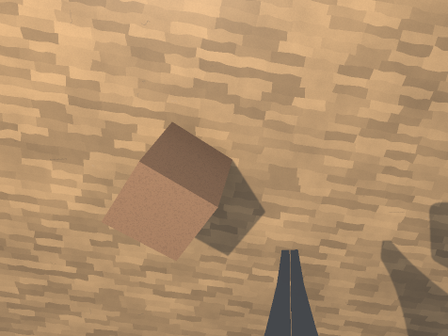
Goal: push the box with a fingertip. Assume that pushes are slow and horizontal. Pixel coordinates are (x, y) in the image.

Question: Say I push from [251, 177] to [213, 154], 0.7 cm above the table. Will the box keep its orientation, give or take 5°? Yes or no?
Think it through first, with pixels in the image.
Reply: In the image, it goes mostly left.
The center of mass is at [174, 187]. Projected to the push's height, it's at [183, 169].
The push's line passes above the center of mass.
Pushing left, above the center of mass, turns it counterclockwise.
Answer: No
